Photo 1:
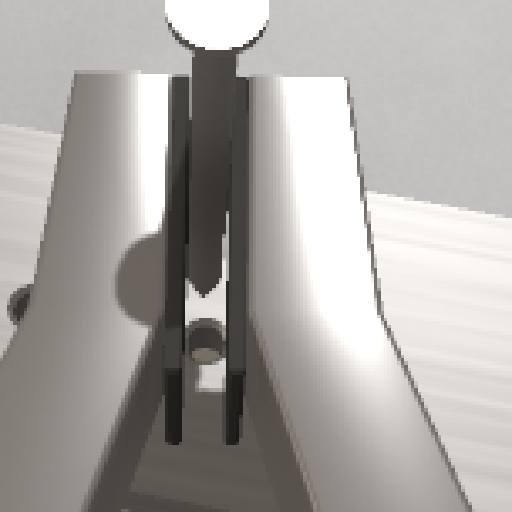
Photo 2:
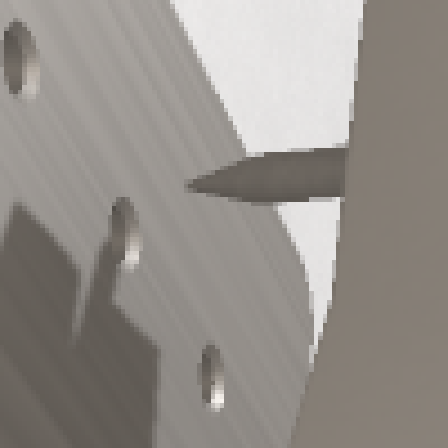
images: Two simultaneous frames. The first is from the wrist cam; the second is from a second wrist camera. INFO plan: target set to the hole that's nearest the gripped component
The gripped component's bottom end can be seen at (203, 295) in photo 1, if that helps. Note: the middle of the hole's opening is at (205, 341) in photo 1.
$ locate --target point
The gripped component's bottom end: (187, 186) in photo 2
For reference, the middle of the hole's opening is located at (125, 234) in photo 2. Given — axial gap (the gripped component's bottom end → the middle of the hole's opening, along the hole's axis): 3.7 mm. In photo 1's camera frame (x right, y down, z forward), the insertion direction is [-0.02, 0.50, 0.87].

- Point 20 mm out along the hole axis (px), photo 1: (209, 241)
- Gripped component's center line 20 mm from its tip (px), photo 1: (208, 187)
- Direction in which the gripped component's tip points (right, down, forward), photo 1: [-0.02, 0.50, 0.86]
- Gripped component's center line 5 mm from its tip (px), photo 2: (267, 178)
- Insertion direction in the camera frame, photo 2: [-0.97, 0.10, 0.20]
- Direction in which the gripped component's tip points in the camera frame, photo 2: [-0.98, 0.10, 0.20]
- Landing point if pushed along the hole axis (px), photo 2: (128, 191)
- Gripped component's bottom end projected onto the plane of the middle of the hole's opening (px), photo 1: (202, 313)

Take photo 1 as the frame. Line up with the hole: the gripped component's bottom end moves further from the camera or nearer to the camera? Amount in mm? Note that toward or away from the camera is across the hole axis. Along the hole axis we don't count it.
Nearer, 2.7 mm

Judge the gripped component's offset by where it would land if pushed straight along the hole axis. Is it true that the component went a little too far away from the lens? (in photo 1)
Yes

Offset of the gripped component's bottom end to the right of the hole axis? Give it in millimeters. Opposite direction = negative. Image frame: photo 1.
-0.3

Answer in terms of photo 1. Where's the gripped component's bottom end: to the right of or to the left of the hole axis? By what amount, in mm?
Left, 0.3 mm

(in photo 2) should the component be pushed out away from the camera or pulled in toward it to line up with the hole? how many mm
pulled in toward the camera, 1.0 mm

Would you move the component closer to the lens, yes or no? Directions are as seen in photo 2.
Yes

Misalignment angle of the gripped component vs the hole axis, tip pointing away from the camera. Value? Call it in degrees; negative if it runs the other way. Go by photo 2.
-0.5
